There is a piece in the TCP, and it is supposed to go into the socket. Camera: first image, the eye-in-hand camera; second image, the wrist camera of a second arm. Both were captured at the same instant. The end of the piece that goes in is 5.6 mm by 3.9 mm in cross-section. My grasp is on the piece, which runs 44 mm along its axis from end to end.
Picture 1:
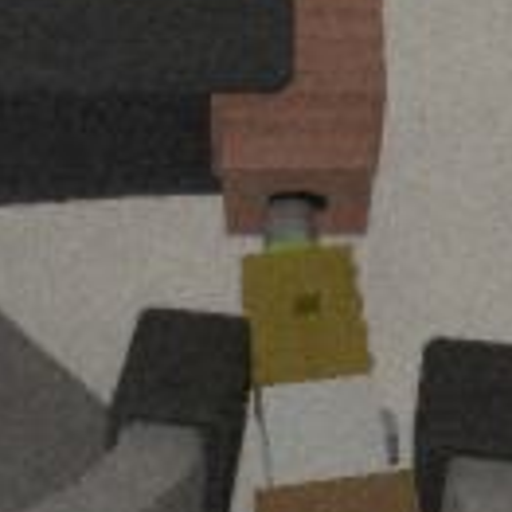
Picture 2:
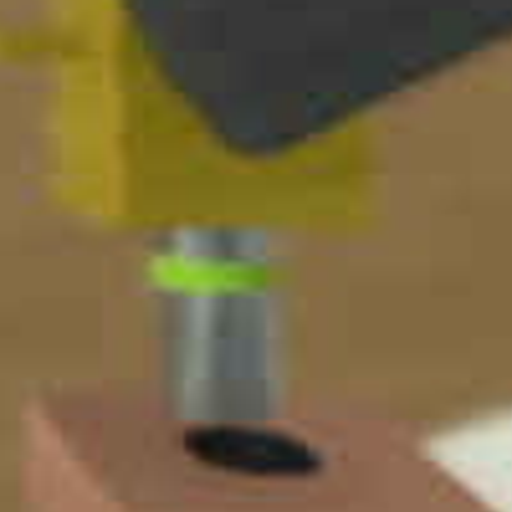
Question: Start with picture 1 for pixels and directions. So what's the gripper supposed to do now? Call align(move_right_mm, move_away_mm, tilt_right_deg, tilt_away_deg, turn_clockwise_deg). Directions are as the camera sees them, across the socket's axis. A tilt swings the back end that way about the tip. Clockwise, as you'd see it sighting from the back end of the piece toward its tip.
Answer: align(1.1, 1.7, -7, 0, 0)
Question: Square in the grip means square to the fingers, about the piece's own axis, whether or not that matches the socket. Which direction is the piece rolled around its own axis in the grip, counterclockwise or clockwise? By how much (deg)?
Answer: 0 degrees
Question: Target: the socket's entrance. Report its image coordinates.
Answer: [297, 203]
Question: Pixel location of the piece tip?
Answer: [286, 210]
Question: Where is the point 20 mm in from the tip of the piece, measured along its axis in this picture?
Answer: [314, 392]
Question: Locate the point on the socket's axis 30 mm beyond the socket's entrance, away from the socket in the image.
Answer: [298, 487]
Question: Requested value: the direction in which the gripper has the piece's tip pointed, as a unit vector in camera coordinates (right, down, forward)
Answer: [-0.15, -0.76, 0.63]
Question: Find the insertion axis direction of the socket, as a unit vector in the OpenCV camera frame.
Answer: [-0.02, -0.77, 0.64]
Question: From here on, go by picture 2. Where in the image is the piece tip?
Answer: [215, 411]
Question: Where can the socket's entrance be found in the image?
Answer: [250, 450]
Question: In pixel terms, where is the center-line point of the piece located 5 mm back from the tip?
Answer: [210, 277]
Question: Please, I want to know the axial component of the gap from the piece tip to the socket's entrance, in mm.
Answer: 1.8
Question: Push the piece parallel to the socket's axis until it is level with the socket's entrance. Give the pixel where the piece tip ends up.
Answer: [215, 459]
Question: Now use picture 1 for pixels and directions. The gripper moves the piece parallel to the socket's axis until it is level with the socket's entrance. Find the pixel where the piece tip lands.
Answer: [286, 194]
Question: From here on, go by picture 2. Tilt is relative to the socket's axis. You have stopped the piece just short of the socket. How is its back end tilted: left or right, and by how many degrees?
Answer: Left, 3°
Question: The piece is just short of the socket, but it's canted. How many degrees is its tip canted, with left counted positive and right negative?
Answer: -3°
